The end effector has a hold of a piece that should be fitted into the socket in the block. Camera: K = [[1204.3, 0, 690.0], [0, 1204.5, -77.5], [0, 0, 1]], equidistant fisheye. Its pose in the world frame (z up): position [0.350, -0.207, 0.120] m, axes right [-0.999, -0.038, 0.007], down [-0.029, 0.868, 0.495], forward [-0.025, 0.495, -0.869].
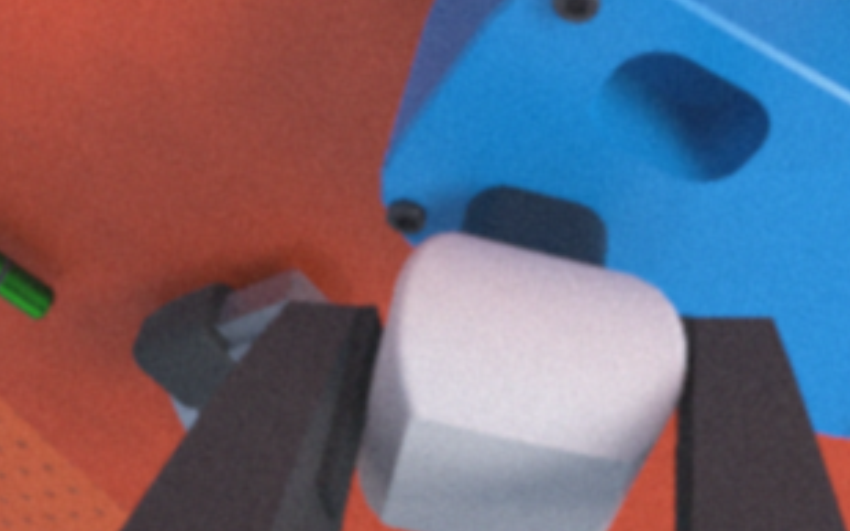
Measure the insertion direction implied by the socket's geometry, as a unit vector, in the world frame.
[0.00, 0.00, -1.00]

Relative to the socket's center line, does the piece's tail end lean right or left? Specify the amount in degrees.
0°

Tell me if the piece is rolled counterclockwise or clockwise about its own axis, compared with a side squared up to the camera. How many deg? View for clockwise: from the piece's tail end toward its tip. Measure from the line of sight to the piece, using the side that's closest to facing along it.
clockwise, 8°

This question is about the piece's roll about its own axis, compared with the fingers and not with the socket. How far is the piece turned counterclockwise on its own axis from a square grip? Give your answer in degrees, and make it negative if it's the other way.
-19

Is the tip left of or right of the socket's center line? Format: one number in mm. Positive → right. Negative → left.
-13.9

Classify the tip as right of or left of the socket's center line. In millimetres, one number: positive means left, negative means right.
+13.9

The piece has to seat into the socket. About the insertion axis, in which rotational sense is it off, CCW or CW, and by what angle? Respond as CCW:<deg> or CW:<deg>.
CCW:17

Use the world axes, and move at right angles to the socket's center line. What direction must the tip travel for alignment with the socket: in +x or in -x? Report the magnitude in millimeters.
-x, 14.8 mm

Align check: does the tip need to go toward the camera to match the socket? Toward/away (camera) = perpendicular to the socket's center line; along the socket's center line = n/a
yes

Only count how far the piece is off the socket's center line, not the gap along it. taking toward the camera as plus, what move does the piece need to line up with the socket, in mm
+16.1 mm

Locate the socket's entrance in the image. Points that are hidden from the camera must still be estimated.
(680, 119)

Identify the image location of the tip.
(534, 228)

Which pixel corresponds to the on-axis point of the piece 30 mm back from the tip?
(504, 462)

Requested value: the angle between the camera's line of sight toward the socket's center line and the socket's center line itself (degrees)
39°

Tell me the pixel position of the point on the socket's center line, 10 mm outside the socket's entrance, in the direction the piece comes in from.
(681, 189)

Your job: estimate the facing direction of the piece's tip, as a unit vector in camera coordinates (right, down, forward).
[-0.01, -0.50, 0.87]

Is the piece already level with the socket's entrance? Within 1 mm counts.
yes

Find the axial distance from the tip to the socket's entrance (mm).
0.1 mm

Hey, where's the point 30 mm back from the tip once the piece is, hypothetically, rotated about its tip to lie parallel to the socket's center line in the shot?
(504, 462)

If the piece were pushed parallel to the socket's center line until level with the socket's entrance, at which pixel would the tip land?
(534, 227)
